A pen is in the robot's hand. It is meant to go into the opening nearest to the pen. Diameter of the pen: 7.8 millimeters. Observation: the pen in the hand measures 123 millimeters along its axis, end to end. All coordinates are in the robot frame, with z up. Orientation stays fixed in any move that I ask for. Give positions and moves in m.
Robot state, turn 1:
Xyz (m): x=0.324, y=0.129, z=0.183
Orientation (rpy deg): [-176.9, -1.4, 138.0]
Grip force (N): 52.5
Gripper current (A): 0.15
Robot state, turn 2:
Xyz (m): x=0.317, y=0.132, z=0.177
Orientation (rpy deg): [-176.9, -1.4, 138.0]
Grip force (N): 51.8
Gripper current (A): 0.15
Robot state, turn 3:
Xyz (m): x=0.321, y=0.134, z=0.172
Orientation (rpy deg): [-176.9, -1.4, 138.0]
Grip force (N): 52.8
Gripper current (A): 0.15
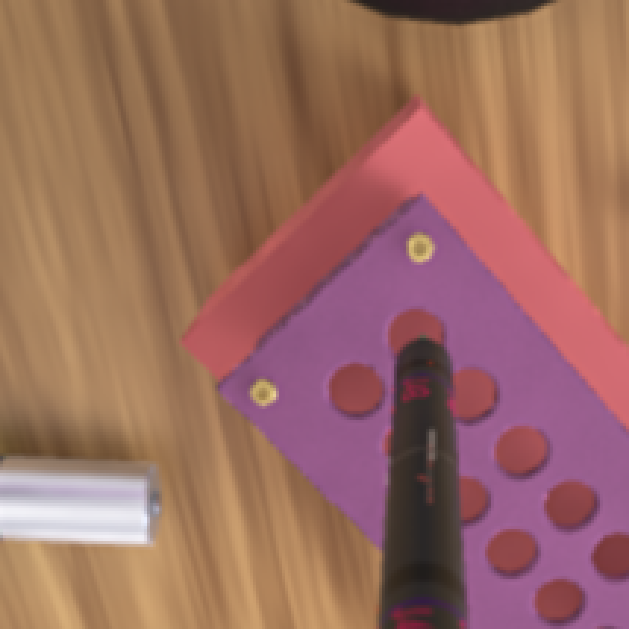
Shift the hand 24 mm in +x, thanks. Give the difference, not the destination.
x=0.024, y=0.000, z=0.000
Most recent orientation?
[-176.9, -1.4, 138.0]
